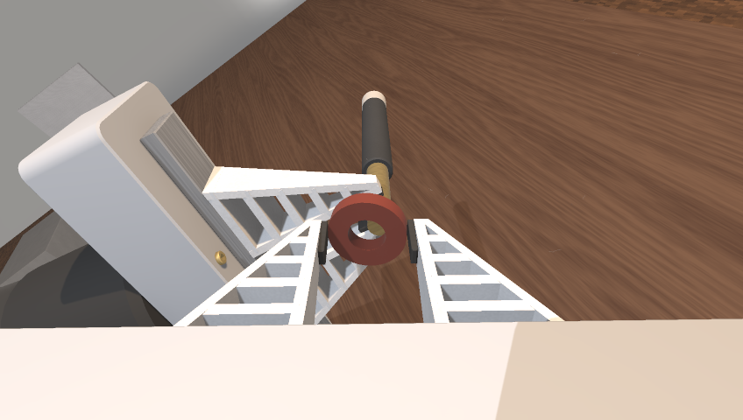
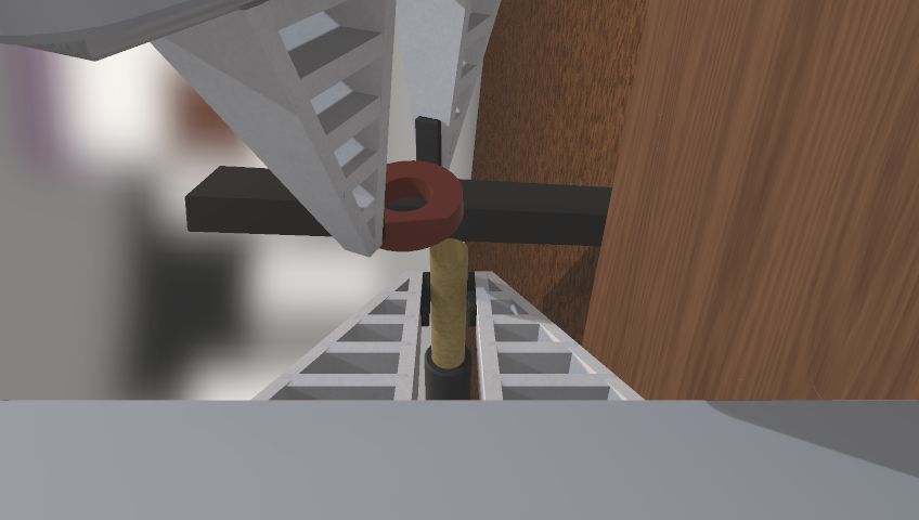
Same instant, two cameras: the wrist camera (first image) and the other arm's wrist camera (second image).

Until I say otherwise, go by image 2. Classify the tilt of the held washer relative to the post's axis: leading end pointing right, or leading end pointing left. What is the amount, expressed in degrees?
right, 3°

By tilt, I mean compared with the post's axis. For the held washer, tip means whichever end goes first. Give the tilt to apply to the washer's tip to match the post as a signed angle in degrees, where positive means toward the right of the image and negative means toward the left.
-3°

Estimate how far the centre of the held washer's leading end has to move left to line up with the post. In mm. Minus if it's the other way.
-9

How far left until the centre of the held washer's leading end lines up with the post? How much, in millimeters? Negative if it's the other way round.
-9

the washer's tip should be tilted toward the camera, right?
yes

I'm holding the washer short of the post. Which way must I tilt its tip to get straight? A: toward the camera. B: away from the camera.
A

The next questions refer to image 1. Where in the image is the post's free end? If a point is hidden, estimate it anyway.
[380, 225]

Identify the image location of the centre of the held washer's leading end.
[368, 224]

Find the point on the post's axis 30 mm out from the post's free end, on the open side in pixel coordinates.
[383, 284]

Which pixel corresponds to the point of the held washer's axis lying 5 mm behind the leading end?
[367, 234]

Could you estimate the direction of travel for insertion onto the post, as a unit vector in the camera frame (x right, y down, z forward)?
[-0.01, -0.55, 0.83]

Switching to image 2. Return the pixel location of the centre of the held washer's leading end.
[407, 213]

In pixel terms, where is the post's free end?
[449, 250]

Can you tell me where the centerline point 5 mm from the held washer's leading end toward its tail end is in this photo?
[405, 196]

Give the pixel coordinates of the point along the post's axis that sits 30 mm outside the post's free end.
[450, 137]

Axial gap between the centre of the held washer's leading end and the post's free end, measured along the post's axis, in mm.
11 mm

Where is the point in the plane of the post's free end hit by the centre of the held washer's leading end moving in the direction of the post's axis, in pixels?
[409, 250]

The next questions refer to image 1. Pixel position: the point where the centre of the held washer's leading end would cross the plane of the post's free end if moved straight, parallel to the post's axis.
[368, 206]

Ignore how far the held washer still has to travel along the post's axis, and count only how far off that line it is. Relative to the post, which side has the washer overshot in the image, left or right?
Left

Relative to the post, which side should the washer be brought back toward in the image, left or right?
Right
